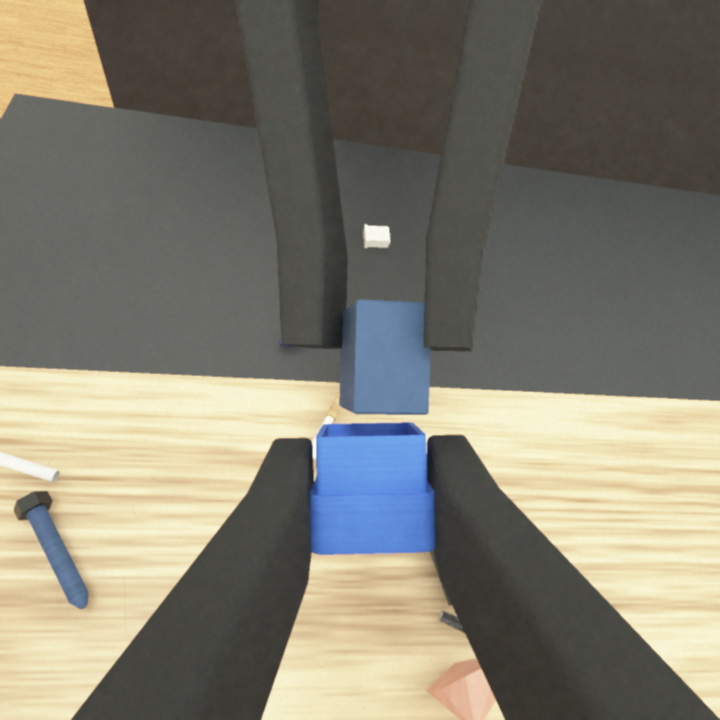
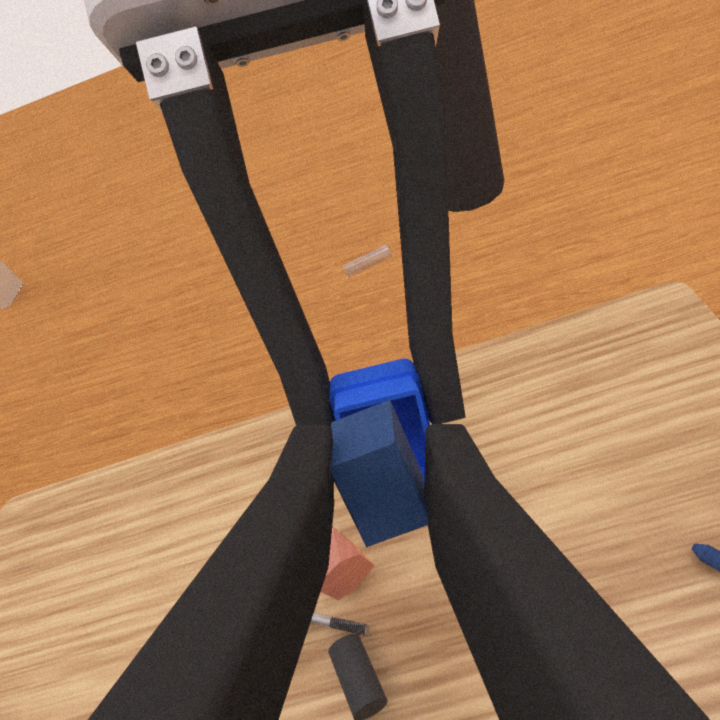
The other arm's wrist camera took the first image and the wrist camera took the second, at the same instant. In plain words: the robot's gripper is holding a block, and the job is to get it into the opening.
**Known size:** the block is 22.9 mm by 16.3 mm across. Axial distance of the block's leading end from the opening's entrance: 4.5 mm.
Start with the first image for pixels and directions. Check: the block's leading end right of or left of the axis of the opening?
right
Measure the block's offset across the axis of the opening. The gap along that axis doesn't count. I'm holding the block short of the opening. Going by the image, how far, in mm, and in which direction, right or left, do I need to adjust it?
2.7 mm, left
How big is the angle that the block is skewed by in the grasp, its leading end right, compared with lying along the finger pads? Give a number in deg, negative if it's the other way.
0.0
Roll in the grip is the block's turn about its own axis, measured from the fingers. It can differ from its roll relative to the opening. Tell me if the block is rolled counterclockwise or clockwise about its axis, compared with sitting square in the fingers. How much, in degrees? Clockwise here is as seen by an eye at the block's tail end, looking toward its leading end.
counterclockwise, 22.5°
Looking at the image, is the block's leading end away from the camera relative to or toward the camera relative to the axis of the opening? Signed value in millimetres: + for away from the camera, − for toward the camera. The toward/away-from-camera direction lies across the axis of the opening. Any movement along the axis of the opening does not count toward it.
-3.4
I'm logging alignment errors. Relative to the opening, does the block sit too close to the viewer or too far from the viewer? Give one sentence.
It sits too close to the viewer.
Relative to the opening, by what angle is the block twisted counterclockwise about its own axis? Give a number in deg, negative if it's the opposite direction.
+9.3
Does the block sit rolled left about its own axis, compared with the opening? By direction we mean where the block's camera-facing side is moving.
no
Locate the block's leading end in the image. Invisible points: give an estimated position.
(380, 410)
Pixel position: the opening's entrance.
(369, 428)
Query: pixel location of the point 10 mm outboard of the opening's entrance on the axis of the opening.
(368, 386)
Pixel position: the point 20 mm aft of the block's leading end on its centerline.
(382, 324)
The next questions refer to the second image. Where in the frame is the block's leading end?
(377, 447)
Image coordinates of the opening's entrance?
(388, 449)
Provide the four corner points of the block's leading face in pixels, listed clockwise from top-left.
(334, 422), (388, 401), (419, 471), (367, 490)
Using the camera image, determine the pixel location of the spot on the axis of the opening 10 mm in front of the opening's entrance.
(391, 466)
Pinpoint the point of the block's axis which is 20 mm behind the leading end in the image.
(379, 486)
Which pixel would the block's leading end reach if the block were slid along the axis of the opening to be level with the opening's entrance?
(376, 440)
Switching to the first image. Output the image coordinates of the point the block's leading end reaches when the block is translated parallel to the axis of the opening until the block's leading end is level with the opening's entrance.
(380, 430)
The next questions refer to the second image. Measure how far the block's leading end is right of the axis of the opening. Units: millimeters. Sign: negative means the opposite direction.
-2.8
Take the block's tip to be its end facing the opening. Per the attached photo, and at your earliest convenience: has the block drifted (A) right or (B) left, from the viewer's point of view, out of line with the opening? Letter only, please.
B
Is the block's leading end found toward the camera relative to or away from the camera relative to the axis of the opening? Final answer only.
toward
